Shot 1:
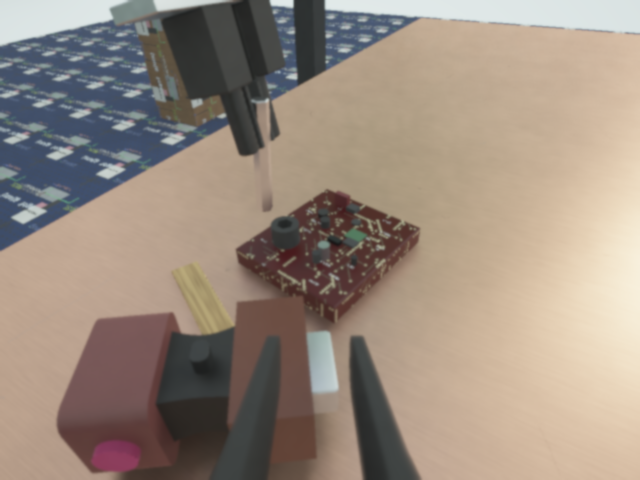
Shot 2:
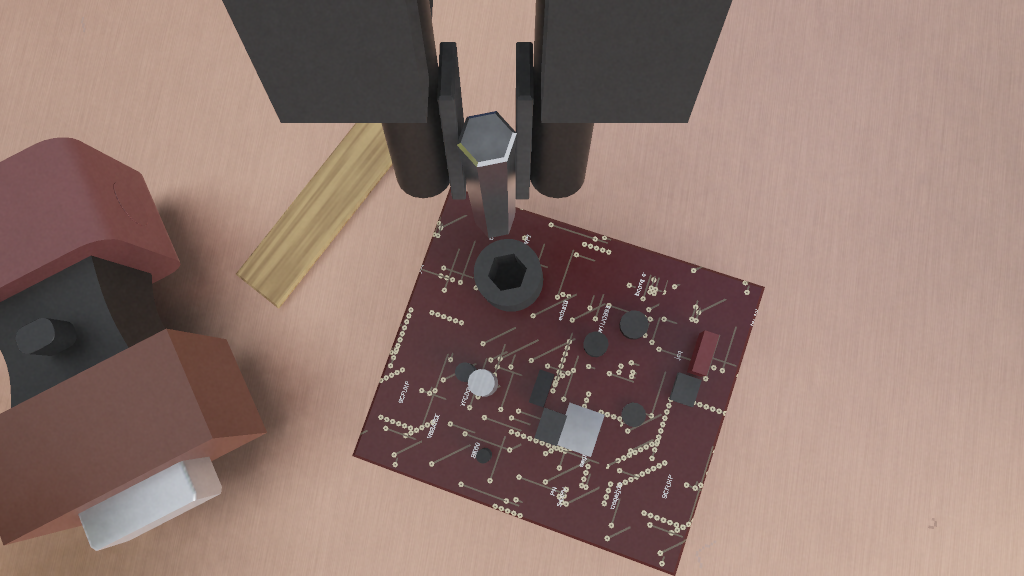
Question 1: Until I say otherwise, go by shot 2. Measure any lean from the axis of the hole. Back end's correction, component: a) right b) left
b
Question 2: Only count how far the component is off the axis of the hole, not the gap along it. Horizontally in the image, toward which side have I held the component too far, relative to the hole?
The left.
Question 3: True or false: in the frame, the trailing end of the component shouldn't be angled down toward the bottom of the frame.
True
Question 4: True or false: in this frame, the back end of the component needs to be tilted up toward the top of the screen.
True
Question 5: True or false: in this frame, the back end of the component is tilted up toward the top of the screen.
False
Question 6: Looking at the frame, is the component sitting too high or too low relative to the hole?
Too high
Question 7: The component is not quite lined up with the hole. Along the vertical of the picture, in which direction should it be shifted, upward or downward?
Downward
